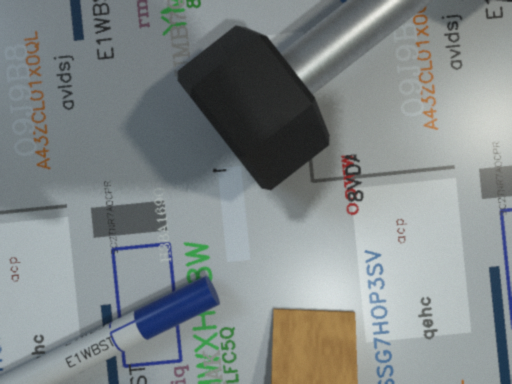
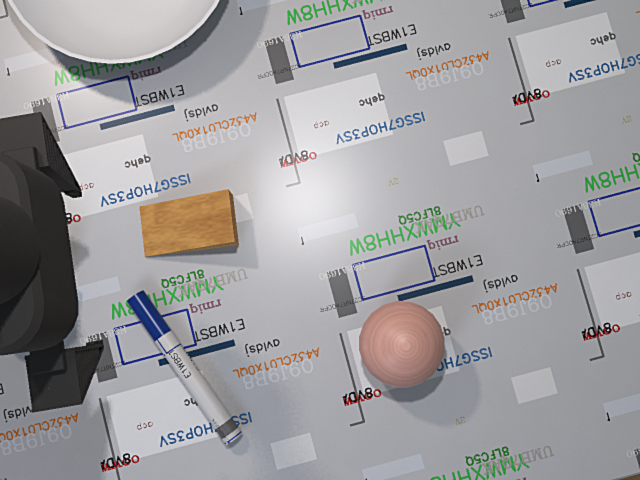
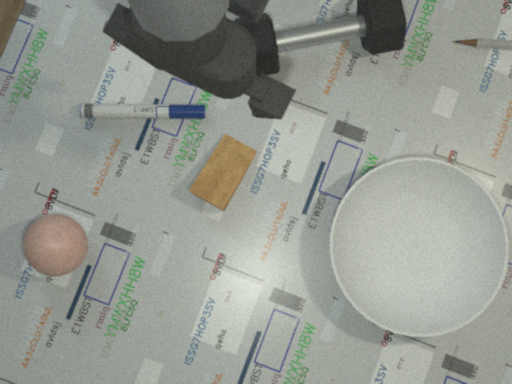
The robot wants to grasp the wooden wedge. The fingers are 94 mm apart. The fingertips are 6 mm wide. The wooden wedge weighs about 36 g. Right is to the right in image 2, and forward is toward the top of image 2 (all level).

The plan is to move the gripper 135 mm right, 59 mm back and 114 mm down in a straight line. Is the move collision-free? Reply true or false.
true
